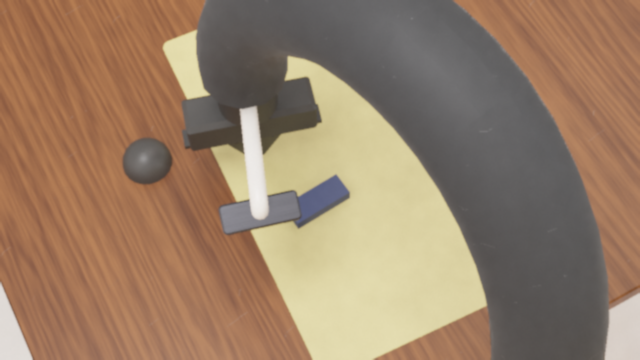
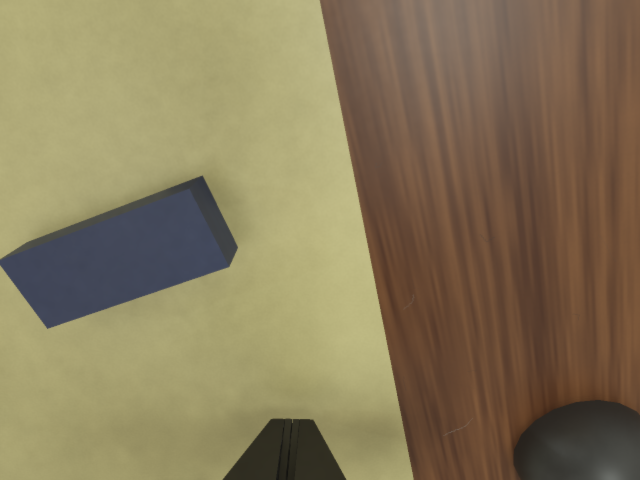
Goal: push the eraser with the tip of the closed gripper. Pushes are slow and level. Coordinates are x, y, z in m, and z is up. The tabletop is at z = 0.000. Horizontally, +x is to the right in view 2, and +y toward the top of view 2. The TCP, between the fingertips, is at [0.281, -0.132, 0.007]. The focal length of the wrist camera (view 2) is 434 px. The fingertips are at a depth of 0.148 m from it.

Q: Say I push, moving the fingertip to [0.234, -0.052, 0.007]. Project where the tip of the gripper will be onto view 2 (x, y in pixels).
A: [110, 197]

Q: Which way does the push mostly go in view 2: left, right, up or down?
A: up

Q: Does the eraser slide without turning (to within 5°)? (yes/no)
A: no

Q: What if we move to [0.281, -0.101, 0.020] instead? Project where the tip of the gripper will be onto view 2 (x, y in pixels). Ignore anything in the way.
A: [286, 373]
